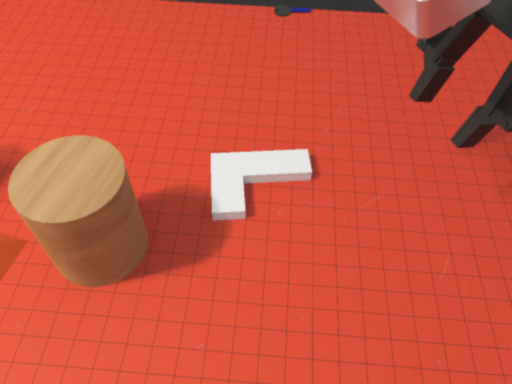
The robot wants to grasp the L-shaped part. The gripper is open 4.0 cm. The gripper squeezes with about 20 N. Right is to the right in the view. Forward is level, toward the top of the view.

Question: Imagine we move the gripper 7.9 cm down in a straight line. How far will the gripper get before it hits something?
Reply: About 7.0 cm
